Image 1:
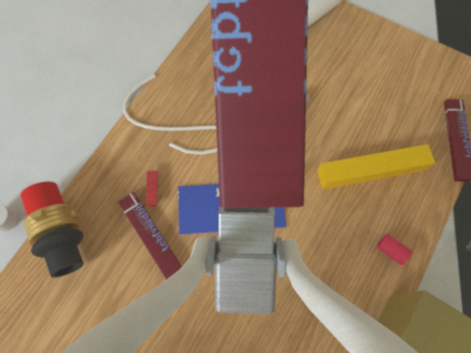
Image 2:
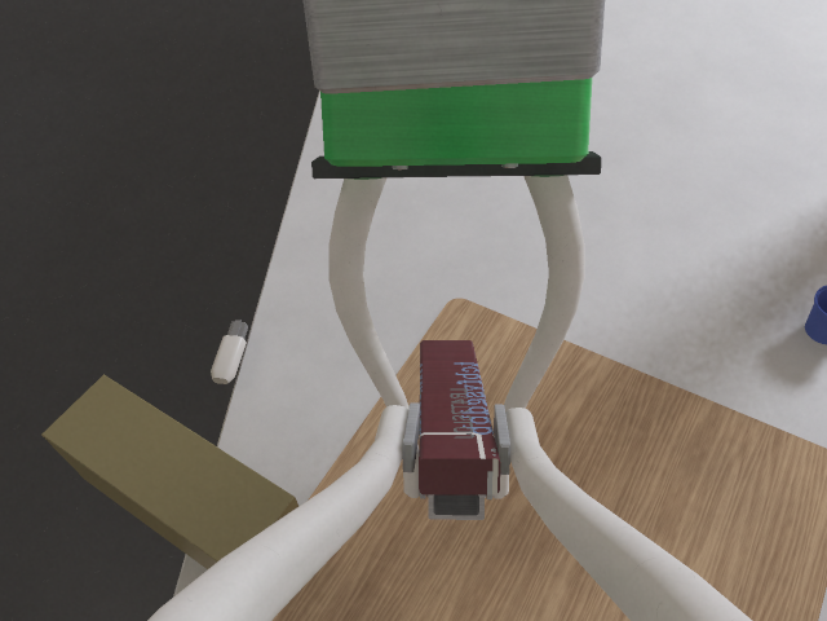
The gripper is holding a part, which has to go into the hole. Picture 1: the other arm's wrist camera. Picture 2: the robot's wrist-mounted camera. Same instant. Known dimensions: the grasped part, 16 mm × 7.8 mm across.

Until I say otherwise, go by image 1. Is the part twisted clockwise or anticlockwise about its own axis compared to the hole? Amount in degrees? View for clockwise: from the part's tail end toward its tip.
clockwise, 1°
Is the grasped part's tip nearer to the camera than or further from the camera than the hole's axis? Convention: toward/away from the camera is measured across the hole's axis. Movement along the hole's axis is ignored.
nearer
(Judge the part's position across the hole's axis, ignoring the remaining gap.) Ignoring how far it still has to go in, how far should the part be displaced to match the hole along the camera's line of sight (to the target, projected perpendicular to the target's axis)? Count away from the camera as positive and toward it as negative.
+67.6 mm
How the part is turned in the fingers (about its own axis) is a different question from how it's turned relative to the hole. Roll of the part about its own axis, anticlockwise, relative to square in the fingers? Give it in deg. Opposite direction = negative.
0
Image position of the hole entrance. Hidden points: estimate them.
[246, 208]
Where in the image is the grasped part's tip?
[261, 200]
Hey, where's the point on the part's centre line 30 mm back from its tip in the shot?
[259, 39]
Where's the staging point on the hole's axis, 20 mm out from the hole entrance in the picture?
[247, 156]
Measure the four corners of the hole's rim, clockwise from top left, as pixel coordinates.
[225, 203], [268, 204], [269, 213], [223, 212]
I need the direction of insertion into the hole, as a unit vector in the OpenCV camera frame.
[-0.01, 0.95, 0.30]
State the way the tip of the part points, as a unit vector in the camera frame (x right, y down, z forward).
[0.03, 0.95, 0.30]
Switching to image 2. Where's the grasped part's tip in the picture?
[446, 352]
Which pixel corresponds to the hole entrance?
[456, 504]
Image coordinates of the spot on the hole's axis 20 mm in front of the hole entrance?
[456, 534]
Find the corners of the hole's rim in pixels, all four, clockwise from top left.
[433, 493], [479, 494], [479, 515], [433, 515]
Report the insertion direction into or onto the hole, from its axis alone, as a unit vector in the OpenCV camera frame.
[0.05, -0.25, 0.97]
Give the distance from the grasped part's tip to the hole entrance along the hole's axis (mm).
29.5 mm
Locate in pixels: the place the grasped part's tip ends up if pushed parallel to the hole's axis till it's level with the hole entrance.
[447, 325]
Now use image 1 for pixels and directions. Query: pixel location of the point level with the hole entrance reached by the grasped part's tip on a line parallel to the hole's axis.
[257, 326]
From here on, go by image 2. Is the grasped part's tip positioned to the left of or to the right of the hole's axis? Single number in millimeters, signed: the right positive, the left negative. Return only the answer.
-3.3
